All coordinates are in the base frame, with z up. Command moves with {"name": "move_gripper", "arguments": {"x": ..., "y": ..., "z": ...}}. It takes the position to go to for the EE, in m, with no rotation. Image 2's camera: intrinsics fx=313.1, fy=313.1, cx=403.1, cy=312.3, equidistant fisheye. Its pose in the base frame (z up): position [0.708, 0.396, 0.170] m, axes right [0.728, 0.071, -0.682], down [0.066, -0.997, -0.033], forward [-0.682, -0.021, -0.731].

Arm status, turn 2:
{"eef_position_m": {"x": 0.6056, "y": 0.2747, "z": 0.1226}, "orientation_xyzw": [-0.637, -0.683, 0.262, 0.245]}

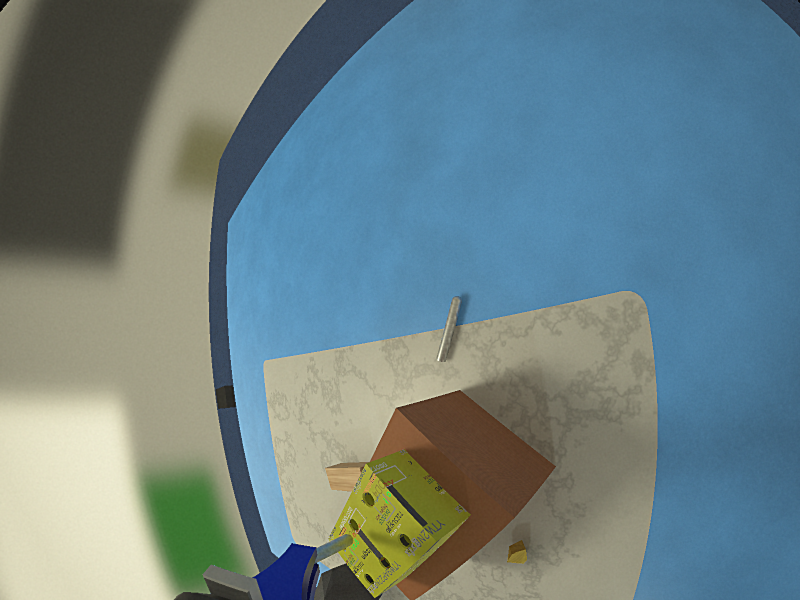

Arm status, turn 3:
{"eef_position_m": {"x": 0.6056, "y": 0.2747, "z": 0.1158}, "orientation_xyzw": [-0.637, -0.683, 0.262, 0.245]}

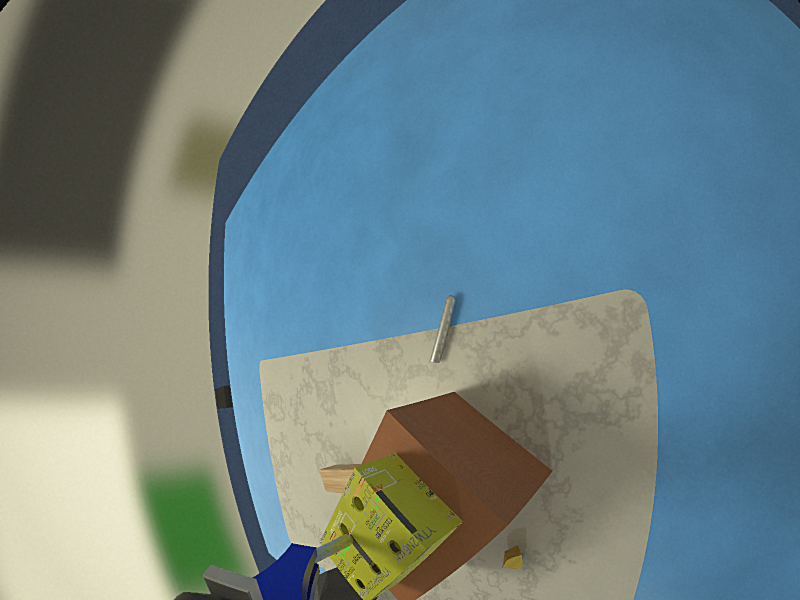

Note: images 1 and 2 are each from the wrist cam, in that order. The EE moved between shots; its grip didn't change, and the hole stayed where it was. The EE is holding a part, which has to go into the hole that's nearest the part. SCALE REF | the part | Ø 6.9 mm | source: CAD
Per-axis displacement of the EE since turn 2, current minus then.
{"x": 0.0000, "y": 0.0000, "z": -0.0068}
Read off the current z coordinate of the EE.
0.1158 m
